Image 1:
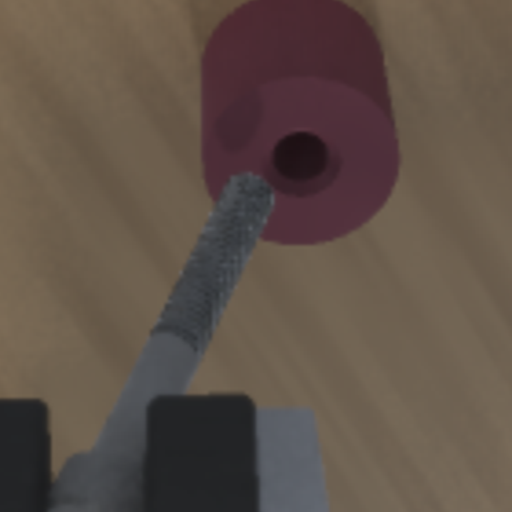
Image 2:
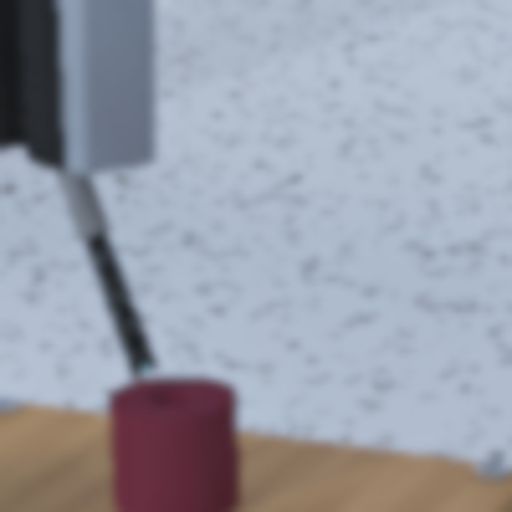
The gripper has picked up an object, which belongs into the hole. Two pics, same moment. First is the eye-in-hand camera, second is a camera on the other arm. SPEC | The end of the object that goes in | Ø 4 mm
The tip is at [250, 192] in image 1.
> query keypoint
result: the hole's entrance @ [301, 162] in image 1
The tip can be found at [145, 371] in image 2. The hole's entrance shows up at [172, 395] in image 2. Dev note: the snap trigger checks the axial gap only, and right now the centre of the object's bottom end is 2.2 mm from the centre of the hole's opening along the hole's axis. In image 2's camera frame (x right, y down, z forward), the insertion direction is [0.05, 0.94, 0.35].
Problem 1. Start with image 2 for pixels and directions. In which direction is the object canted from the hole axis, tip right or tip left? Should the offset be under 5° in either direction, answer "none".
right
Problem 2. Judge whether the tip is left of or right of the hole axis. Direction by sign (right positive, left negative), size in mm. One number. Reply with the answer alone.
-3.0
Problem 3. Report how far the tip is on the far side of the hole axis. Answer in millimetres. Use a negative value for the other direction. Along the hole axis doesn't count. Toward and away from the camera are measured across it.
2.6
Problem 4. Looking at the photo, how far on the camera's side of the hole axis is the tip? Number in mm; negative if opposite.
-2.6
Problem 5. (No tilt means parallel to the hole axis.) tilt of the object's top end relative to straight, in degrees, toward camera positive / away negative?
-13°
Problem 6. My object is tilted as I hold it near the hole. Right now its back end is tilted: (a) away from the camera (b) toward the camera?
a
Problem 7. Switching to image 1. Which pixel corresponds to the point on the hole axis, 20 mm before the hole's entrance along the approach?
[316, 331]
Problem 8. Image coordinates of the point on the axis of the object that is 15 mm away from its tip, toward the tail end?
[181, 335]
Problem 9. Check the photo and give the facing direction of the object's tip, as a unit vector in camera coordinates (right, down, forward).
[0.31, -0.48, 0.82]
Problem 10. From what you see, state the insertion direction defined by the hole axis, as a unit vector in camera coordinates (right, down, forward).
[-0.03, -0.38, 0.92]
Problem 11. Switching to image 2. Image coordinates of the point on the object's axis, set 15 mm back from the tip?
[100, 249]
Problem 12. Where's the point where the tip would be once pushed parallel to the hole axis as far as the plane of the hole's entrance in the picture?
[146, 389]
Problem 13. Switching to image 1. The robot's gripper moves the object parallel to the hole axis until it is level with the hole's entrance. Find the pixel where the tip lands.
[249, 176]
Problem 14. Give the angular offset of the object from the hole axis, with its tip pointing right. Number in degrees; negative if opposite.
20
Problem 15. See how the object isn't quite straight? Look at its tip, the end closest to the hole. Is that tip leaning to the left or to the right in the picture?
Right
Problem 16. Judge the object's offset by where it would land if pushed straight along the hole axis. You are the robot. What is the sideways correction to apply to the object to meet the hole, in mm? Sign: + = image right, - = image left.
+3.9 mm
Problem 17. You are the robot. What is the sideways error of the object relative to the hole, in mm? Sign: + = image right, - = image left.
-3.9 mm
